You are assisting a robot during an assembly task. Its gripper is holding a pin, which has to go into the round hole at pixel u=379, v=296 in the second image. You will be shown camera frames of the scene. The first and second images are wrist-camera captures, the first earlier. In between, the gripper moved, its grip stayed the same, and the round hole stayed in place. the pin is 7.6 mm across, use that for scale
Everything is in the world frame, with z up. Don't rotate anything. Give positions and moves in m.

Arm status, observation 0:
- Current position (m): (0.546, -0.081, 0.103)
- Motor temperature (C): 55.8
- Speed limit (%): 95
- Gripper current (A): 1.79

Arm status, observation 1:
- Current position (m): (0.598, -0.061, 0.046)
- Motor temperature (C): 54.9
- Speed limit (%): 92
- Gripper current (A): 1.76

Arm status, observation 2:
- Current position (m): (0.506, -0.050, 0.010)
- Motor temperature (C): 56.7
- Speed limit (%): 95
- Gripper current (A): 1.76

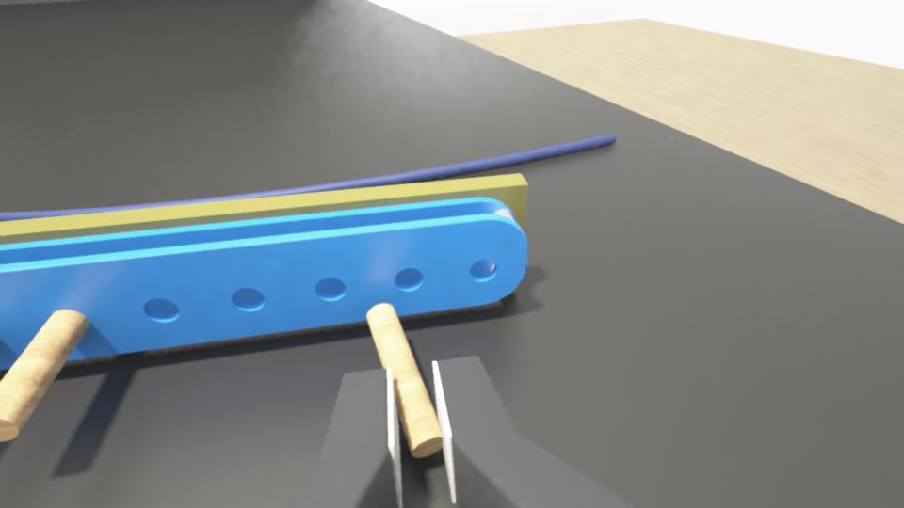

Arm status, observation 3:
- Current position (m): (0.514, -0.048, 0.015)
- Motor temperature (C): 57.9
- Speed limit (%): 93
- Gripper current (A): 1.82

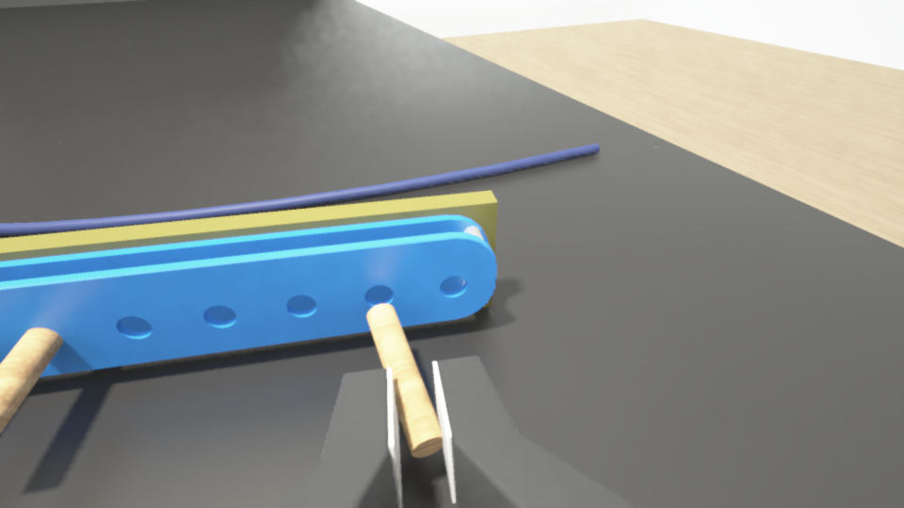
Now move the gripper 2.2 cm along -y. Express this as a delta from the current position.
(0.000, -0.022, 0.000)
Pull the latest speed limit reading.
93%
